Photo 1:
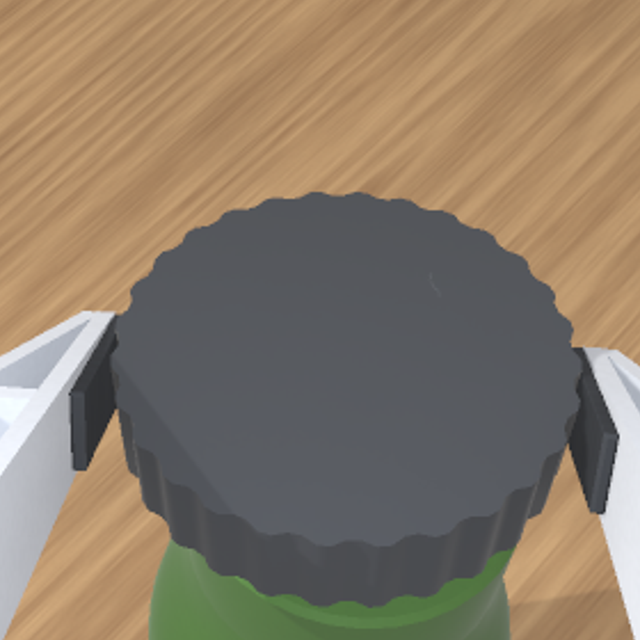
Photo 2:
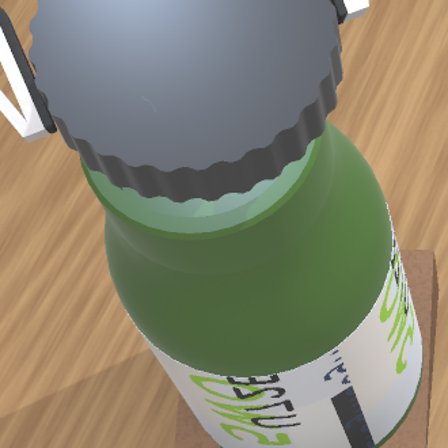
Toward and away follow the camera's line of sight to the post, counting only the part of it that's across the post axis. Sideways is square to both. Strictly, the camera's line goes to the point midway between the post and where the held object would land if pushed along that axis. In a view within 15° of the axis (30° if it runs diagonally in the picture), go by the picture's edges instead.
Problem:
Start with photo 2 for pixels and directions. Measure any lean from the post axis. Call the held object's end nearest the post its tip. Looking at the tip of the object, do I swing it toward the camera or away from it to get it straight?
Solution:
Toward

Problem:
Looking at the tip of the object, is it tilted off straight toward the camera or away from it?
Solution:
Away

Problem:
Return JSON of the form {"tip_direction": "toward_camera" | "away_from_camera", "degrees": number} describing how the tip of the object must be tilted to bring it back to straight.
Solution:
{"tip_direction": "toward_camera", "degrees": 2}

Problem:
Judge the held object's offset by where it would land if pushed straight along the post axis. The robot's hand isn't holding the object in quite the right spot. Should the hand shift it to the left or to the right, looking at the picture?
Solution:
It should shift it to the left.

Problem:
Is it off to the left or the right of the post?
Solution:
right

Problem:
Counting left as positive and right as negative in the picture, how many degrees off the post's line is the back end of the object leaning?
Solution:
-3°

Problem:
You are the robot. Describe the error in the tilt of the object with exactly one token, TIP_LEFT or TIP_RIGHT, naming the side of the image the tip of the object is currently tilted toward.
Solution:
TIP_LEFT

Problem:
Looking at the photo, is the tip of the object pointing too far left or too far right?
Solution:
It's pointing too far left.

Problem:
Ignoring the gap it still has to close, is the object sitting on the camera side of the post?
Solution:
No

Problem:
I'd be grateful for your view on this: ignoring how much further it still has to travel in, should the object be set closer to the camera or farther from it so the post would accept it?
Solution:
closer

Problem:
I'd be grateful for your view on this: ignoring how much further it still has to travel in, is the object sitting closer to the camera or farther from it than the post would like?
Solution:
farther
